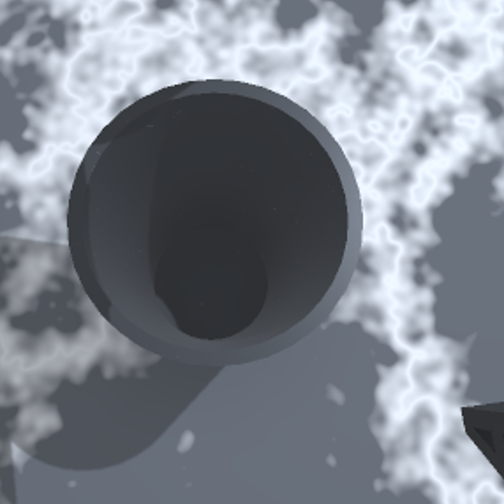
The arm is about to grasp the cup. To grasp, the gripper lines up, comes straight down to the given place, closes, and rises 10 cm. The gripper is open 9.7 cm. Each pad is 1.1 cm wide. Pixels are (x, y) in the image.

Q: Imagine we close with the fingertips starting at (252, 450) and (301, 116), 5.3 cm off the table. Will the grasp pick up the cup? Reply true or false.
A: true
